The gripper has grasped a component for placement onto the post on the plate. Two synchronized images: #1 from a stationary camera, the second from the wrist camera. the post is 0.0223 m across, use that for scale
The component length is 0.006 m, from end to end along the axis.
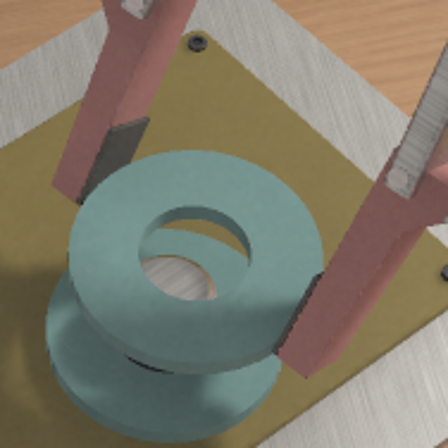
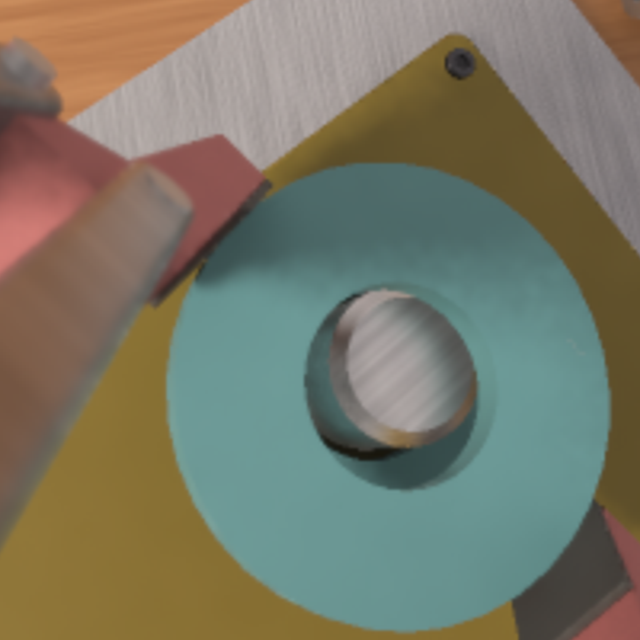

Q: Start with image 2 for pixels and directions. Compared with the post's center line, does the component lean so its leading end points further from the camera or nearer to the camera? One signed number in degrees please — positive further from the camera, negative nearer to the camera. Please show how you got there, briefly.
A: If it were straight, the component would be seen about 20° from end-on
It's seen about 21° from end-on
Its tail end leans 21 - 20 = 1° further from the camera, so its leading end points nearer to the camera
Final answer: -1

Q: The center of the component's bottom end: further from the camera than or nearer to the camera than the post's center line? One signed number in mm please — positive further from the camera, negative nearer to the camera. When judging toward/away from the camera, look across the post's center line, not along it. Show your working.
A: Image 2: leading end at (387, 388), post at (411, 363)
Image 1: leading end at (193, 265), post at (169, 289)
Let g be the gap along the axis, d the offset away from image 2's camera, and s the offset downward in image 2
s ≈ 2.5 mm
In image 2 it looks -3.8 mm out along the axis: 0.37 g + 0.93 d - 0.02 s = -3.8
In image 1 it looks 6.3 mm out along the axis: 0.54 g - 0.27 d + 0.8 s = 6.3
Solving: g = 5.0 mm, d = -6.0 mm
Final answer: -6.0
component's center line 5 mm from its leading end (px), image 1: (194, 253)
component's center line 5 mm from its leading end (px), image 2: (401, 384)
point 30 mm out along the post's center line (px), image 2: (509, 339)
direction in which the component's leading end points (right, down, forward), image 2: [-0.27, 0.25, 0.93]
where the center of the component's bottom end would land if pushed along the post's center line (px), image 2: (375, 390)
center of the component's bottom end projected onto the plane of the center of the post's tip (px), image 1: (191, 276)
